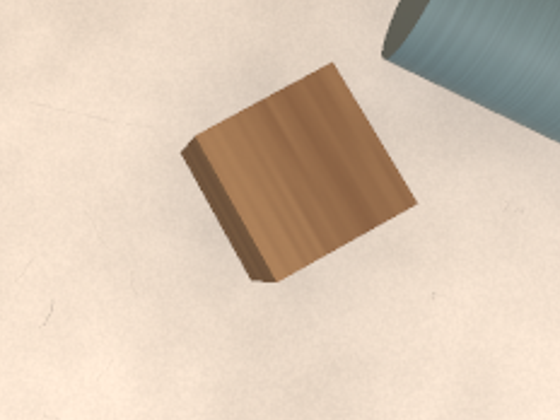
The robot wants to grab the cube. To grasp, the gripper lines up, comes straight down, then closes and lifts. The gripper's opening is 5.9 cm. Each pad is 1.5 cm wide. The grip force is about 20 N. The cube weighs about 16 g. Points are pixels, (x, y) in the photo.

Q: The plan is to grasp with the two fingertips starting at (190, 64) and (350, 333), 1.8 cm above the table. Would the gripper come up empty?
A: No
